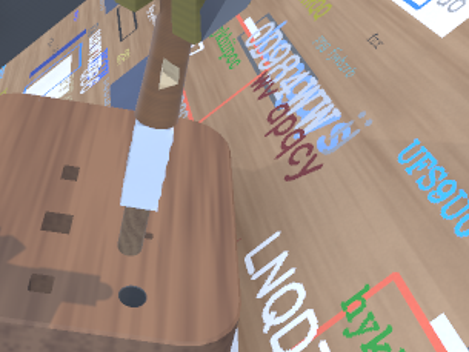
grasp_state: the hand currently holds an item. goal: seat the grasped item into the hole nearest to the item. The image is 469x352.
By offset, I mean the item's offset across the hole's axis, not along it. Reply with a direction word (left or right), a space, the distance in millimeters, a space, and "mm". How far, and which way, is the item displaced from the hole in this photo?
left 2 mm

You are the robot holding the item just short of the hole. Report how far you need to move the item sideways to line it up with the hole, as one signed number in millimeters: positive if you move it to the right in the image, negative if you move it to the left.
+2 mm

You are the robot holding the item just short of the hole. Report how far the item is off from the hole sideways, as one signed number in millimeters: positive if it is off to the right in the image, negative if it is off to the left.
-2 mm
